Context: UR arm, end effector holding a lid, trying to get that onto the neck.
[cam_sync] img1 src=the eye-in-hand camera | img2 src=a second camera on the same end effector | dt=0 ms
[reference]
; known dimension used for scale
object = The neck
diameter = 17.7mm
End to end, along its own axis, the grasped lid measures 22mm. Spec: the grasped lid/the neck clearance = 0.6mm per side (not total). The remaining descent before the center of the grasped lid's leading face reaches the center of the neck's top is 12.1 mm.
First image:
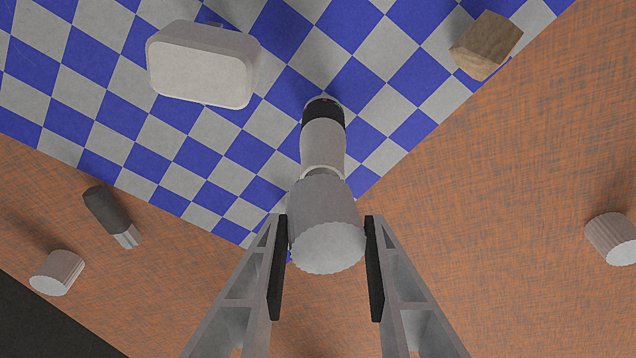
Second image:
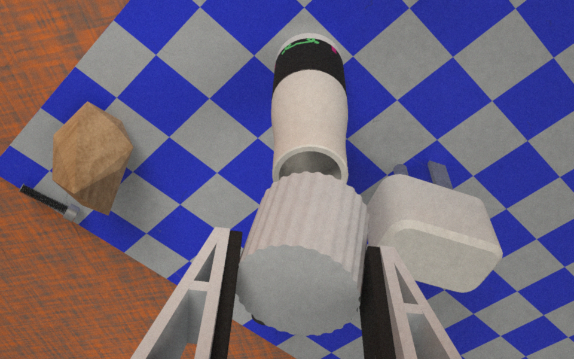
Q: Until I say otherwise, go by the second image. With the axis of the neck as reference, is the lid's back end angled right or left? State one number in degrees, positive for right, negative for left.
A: -9
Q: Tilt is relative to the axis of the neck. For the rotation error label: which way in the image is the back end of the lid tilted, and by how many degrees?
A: Left, 9°
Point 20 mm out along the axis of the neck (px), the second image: (310, 236)
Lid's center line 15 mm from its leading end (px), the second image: (302, 264)
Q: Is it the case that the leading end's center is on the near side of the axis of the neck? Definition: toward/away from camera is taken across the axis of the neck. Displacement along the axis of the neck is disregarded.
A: No
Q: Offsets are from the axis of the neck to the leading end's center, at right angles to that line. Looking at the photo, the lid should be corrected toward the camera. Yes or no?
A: Yes
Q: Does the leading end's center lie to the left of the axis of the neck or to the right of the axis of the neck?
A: Right
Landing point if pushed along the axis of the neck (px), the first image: (319, 179)
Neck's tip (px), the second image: (310, 176)
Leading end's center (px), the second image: (314, 216)
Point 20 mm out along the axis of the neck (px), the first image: (321, 219)
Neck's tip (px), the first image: (321, 182)
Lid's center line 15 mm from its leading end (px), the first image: (325, 231)
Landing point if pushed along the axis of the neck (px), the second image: (313, 182)
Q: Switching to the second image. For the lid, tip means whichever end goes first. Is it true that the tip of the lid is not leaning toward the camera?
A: Yes
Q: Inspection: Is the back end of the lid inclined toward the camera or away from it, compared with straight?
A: The back end is inclined 3° toward the camera.
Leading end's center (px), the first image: (318, 200)
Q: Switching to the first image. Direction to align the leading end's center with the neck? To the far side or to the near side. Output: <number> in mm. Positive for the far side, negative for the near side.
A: 1.5
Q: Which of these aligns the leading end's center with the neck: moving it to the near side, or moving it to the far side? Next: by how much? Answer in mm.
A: 1.5 mm to the far side
